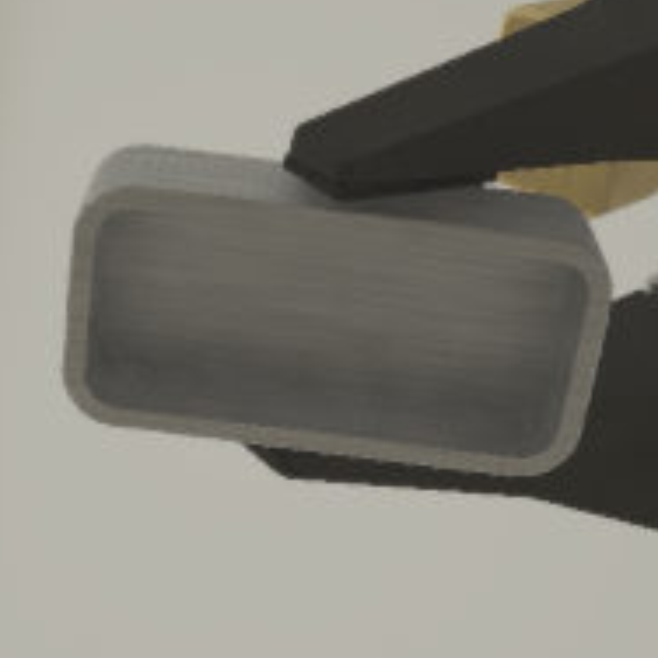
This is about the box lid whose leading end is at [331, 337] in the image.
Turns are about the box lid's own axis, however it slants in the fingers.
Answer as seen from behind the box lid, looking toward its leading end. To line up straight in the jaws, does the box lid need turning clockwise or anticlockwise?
anticlockwise
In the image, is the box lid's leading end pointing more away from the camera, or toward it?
toward
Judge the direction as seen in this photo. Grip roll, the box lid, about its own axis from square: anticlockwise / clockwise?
anticlockwise
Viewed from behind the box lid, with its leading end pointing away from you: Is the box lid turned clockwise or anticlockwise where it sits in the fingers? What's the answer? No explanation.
clockwise
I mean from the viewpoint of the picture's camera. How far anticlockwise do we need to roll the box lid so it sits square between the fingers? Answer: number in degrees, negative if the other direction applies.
-3
